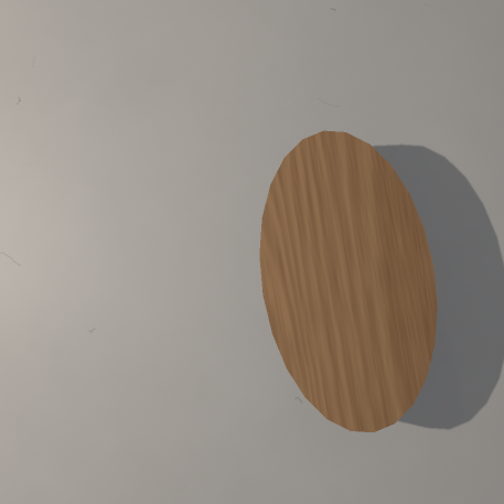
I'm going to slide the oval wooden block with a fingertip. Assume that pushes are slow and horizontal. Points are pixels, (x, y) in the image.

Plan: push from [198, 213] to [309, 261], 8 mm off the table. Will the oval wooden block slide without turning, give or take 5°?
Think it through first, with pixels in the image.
In the image, it goes mostly right.
The center of mass is at [347, 279].
The push's line passes through the center of mass.
Pushing right, through the center of mass, slides it with almost no turn.
Answer: Yes
